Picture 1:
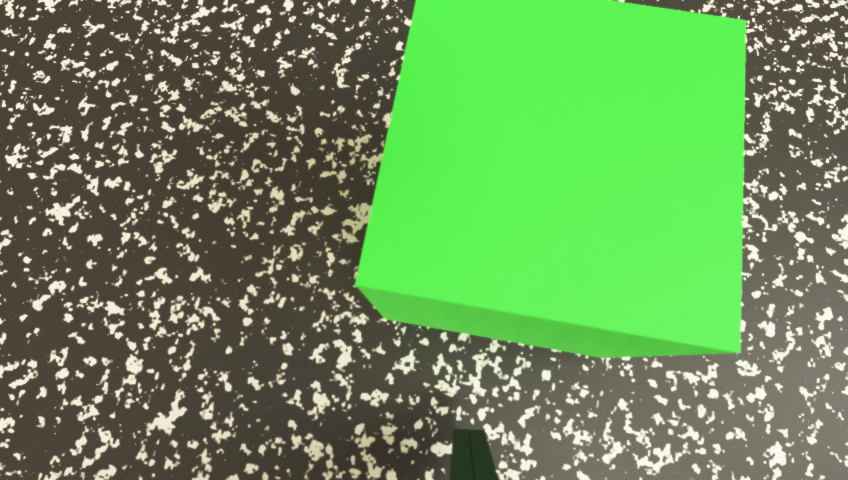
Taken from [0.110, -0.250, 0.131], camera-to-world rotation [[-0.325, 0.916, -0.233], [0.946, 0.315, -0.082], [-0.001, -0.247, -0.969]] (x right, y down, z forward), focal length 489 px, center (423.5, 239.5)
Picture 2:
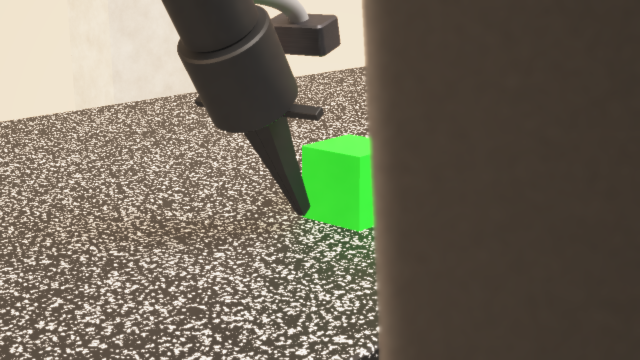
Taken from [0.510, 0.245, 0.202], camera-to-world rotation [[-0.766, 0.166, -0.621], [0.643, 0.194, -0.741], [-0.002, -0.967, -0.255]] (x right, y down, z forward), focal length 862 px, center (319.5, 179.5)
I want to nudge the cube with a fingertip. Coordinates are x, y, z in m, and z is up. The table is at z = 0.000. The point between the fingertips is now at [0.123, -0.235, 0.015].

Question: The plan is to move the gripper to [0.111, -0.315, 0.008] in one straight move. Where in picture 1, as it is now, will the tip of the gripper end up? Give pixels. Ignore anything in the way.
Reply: [180, 279]

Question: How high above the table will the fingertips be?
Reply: 0.008 m

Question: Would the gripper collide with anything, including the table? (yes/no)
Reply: no
